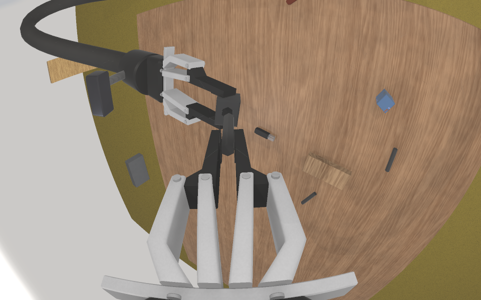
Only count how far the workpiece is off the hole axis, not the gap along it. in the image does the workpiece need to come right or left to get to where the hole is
left
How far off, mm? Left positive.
-1.8 mm
